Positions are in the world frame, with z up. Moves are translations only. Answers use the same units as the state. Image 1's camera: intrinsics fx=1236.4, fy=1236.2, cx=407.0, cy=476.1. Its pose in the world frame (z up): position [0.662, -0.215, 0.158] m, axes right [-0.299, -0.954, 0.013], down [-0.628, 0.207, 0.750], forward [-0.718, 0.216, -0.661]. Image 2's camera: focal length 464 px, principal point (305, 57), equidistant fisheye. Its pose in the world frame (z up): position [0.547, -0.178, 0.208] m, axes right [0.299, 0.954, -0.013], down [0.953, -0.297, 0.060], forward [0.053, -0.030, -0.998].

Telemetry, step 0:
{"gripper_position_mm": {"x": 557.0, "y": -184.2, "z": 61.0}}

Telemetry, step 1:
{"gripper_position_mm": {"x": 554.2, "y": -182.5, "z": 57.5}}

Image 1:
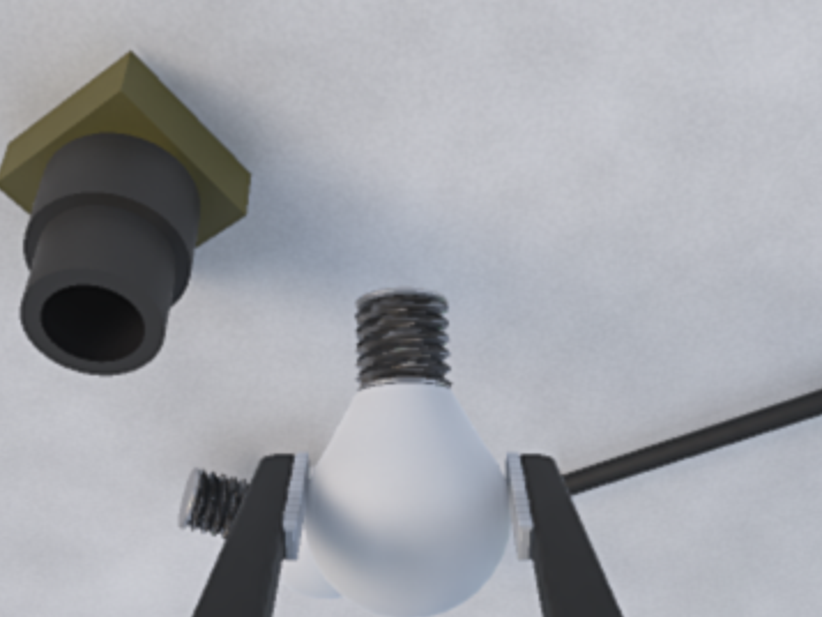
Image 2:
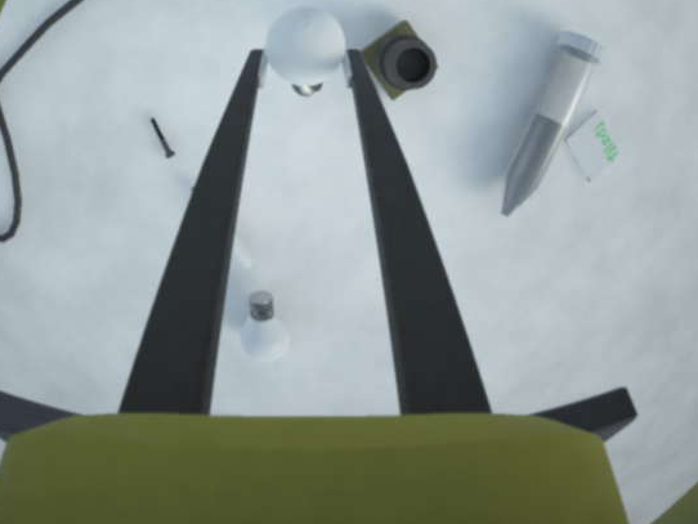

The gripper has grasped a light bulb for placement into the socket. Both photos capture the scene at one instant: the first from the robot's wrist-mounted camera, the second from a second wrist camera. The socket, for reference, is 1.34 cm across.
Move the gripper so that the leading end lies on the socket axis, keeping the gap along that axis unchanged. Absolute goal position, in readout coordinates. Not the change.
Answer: {"x": 560.2, "y": -142.5, "z": 57.5}
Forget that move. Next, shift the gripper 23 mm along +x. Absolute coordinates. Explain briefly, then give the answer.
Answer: Now at {"x": 554.2, "y": -182.5, "z": 57.5}
Move by {"x": 23.0, "y": 0.0, "z": 0.0}
x: 554.2 + 23.0 = 577.2
y: -182.5 + 0.0 = -182.5
z: 57.5 + 0.0 = 57.5
Answer: {"x": 577.2, "y": -182.5, "z": 57.5}
